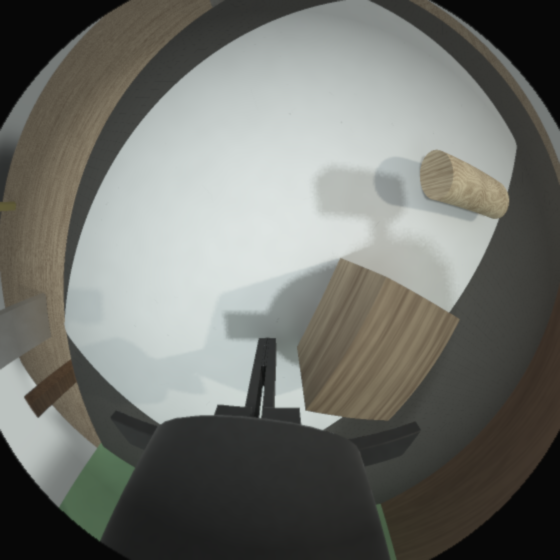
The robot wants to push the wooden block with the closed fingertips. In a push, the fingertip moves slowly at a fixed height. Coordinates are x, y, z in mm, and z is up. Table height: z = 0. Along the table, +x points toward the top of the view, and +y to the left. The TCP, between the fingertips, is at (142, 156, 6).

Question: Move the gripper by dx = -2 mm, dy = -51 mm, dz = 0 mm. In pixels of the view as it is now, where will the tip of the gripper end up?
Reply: (337, 347)

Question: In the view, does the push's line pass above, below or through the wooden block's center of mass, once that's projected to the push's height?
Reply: Below it

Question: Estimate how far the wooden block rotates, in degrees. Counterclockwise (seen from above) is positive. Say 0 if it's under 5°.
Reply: 26

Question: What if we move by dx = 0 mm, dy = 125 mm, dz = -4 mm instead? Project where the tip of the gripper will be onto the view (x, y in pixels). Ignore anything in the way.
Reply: (132, 332)
